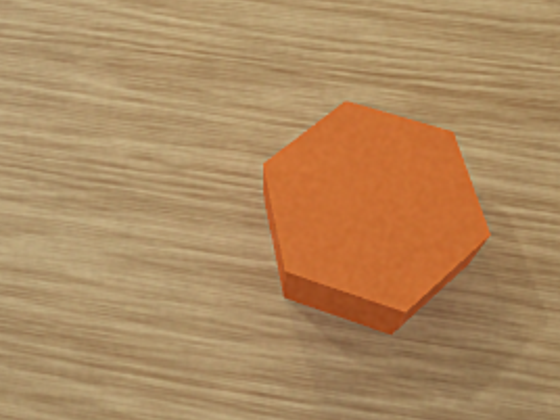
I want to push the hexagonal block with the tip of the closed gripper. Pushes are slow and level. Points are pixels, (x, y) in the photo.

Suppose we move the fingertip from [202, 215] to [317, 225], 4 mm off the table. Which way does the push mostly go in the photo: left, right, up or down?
right

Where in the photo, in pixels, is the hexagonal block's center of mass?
[368, 215]

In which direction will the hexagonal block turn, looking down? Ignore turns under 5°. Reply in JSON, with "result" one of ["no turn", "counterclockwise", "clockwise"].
{"result": "no turn"}
